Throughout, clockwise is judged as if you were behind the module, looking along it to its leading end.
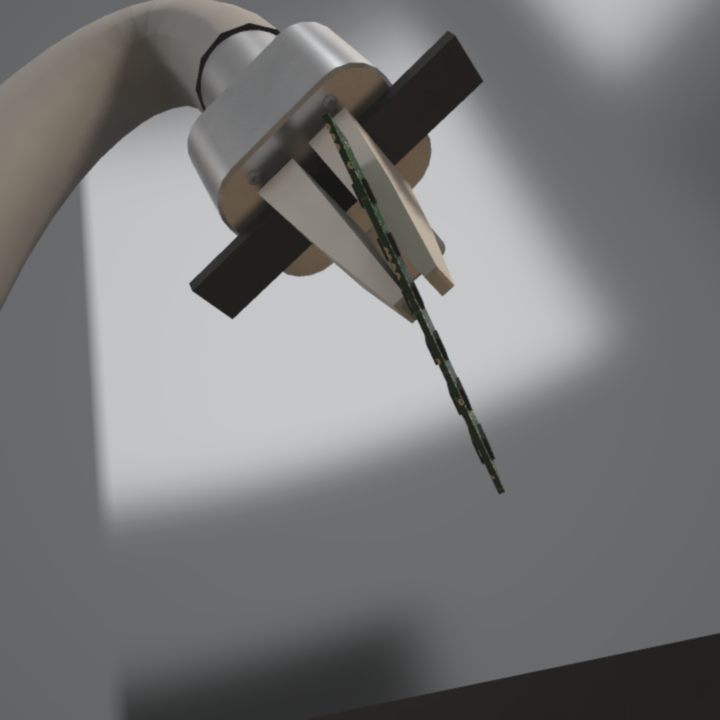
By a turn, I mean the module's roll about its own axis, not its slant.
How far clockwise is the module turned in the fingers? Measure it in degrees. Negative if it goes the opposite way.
-17
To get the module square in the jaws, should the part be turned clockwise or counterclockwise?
Clockwise
